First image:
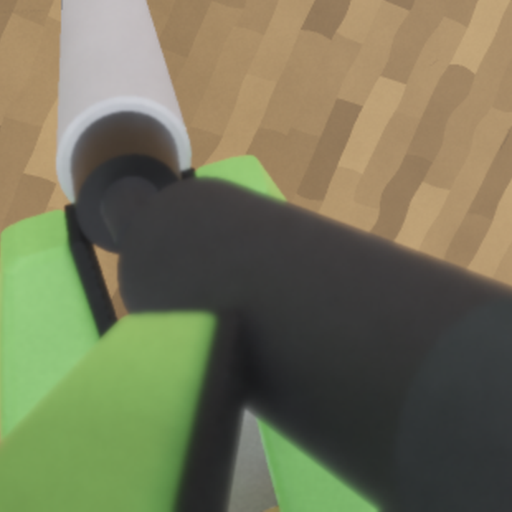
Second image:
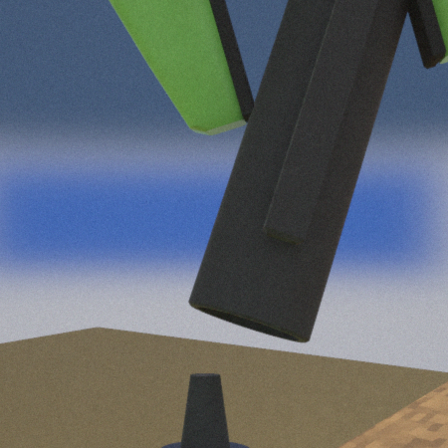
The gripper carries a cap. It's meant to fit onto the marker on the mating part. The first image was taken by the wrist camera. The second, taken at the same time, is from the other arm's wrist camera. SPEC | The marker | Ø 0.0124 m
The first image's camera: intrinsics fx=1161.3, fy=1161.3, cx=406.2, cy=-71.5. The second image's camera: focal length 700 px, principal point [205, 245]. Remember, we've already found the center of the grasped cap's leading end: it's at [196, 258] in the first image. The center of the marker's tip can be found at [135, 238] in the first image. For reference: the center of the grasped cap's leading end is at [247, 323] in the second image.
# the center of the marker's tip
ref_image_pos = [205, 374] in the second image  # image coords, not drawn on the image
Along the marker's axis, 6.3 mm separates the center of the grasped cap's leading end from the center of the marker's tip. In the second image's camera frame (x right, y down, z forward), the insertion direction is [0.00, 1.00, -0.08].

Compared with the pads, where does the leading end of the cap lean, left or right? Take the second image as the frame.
left

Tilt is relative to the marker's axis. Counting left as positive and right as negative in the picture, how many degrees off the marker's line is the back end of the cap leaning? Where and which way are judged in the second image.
-18°

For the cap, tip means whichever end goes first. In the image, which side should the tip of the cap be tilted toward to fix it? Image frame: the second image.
Right
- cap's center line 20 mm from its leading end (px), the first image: [292, 311]
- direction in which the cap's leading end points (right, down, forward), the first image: [-0.53, 0.03, 0.84]

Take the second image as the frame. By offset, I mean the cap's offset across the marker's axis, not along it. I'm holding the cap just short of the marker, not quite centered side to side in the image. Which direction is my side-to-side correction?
Leftward.

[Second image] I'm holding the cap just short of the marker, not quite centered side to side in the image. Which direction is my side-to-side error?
Rightward.
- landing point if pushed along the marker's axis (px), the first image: [190, 232]

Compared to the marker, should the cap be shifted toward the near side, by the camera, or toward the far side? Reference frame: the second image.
Toward the far side, 1.0 mm.

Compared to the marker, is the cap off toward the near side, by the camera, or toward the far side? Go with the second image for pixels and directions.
Toward the near side, 1.0 mm.
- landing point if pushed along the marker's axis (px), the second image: [247, 375]
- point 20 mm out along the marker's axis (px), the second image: [205, 213]

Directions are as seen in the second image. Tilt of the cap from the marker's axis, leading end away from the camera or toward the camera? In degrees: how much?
6° toward
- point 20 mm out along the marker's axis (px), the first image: [148, 335]
